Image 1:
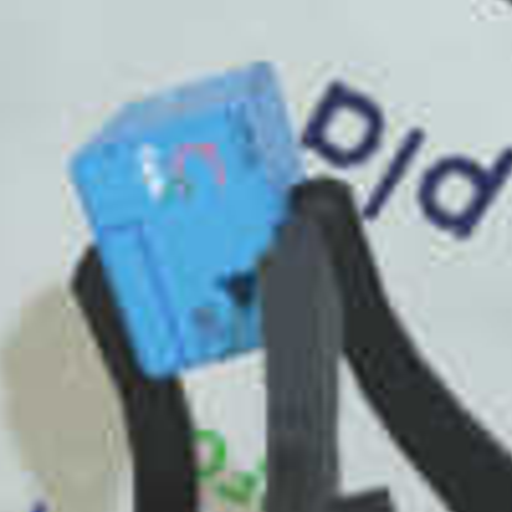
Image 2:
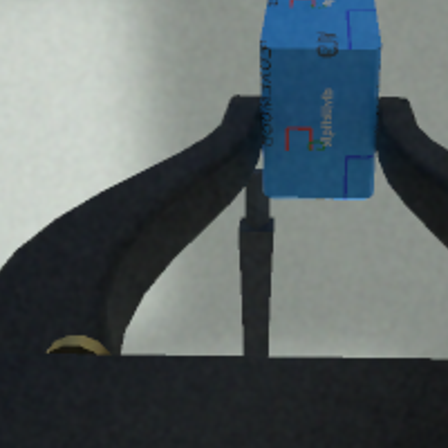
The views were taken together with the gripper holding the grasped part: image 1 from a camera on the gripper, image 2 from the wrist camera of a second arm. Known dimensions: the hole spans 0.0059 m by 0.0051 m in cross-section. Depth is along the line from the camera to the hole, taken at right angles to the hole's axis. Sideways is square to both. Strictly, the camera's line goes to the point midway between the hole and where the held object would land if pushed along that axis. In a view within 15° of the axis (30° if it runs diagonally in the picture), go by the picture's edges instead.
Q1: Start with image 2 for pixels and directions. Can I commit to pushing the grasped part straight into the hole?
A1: Not yet. Swing the grasped part's rear end 16 degrees away from the viewer, pivoting on its tip. Roll it 2 degrees anticlockwise, as seen from its rear end. Shift the grasped part 8 mm to the right and 5 mm toward the viewer. Then guide it straight in.
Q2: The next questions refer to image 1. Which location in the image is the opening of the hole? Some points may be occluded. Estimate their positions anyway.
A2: (240, 287)
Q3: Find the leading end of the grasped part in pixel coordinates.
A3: (299, 227)
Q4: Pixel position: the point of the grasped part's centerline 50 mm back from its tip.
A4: (303, 498)
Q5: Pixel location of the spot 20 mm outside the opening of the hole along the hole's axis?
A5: (217, 340)
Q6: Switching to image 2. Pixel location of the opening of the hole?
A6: (298, 180)
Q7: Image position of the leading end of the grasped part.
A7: (257, 170)
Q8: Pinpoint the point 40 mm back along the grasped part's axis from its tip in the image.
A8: (256, 347)
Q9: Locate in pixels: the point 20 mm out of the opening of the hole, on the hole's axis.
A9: (298, 259)
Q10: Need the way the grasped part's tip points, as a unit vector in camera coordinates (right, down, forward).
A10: [0.02, -0.97, -0.24]
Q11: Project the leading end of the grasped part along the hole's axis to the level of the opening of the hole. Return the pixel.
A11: (257, 166)
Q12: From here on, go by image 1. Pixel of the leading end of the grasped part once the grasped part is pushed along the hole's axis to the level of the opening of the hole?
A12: (300, 225)
